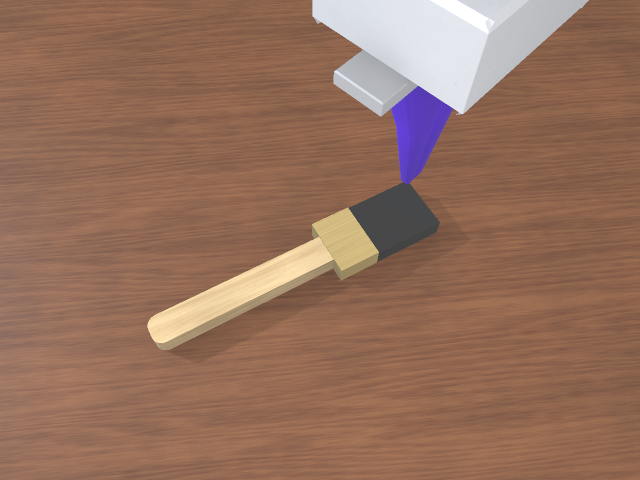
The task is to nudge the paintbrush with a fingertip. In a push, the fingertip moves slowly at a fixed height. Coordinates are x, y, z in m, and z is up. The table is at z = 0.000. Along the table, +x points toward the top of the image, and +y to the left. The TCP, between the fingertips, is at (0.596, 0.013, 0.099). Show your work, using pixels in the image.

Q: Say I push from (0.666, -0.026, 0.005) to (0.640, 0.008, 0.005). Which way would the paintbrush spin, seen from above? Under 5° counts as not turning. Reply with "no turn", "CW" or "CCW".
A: Center of mass: (317, 256)
Path: (440, 175) to (391, 207)
The line of the push goes through the center of mass.
That leaves almost no lever to turn it.
Answer: no turn
